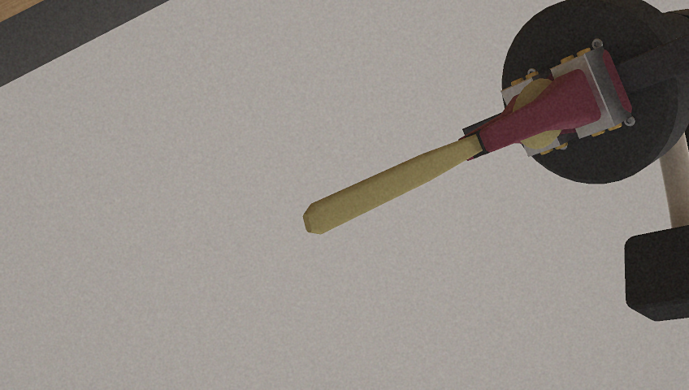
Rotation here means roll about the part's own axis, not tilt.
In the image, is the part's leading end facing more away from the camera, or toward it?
toward
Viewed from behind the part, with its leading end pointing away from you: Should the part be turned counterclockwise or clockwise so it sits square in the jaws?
clockwise
